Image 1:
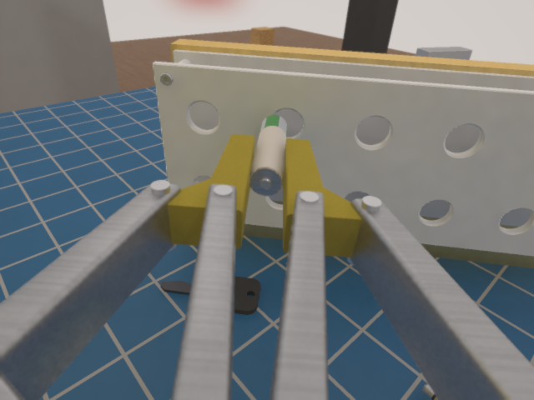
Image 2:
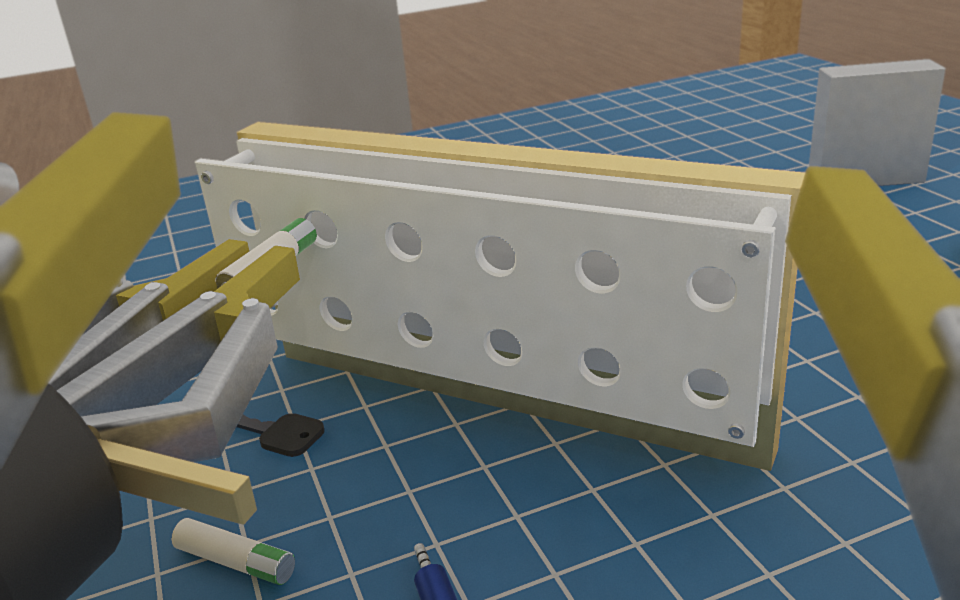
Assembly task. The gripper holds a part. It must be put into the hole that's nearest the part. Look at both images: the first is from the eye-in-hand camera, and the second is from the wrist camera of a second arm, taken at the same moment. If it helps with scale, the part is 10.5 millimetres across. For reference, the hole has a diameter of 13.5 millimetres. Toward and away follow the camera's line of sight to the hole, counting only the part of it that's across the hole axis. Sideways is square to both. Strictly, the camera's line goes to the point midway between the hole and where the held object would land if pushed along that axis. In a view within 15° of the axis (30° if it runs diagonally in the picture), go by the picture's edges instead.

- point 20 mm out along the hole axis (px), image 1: (282, 146)
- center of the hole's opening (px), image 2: (320, 229)
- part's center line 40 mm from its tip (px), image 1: (266, 175)
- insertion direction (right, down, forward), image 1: [0.12, -0.55, 0.83]
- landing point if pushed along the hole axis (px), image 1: (275, 124)
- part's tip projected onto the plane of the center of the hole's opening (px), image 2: (309, 227)
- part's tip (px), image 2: (305, 230)
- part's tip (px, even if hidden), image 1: (274, 127)
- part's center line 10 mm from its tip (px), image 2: (289, 242)
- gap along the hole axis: 3 mm
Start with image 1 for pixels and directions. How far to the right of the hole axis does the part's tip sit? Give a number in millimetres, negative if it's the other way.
-5
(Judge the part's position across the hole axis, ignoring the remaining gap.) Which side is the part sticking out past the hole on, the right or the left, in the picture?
left
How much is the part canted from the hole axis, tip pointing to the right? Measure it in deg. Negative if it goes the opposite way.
-2.5
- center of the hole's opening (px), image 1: (286, 125)
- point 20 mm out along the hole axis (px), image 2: (286, 252)
